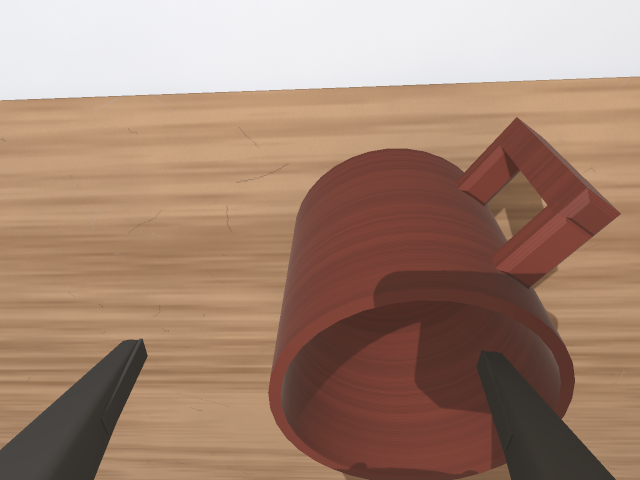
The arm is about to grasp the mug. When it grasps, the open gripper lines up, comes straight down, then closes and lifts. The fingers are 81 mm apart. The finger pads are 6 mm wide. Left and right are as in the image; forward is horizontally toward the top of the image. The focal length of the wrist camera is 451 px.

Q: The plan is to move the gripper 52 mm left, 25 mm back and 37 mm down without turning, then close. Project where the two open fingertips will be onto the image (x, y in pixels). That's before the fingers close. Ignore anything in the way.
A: (51, 313) and (283, 320)

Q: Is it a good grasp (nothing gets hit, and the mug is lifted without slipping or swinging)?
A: No.

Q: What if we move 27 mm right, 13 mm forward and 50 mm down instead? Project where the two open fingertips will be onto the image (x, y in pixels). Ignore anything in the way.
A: (276, 204) and (532, 210)

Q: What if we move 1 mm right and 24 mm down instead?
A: (177, 284) and (459, 293)

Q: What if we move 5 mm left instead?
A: (125, 346) and (457, 357)

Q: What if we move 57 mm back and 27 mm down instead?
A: (205, 400) and (429, 409)

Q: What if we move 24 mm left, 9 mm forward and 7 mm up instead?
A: (20, 338) and (385, 350)
